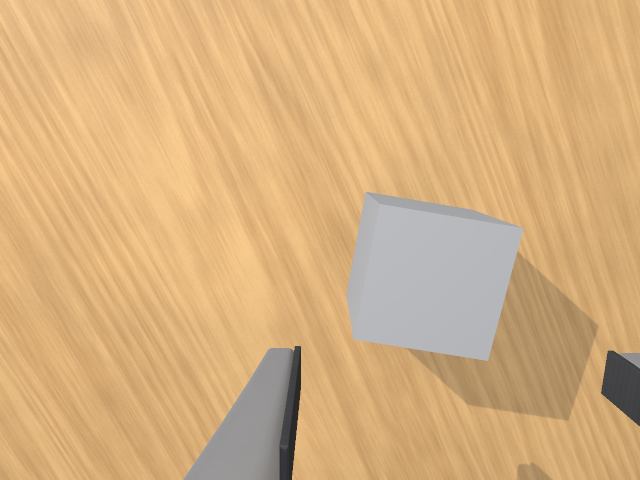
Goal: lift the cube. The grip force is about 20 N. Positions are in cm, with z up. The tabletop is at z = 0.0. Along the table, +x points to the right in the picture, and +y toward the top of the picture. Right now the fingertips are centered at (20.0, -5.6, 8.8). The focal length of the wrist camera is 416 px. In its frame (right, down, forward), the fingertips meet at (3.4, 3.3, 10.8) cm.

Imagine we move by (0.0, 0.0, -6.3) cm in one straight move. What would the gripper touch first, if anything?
Nothing

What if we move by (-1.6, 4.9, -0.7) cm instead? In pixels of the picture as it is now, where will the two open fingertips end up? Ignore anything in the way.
(238, 173) and (549, 177)

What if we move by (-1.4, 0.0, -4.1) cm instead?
(268, 310) and (488, 313)

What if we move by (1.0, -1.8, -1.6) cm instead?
(336, 394) and (593, 398)
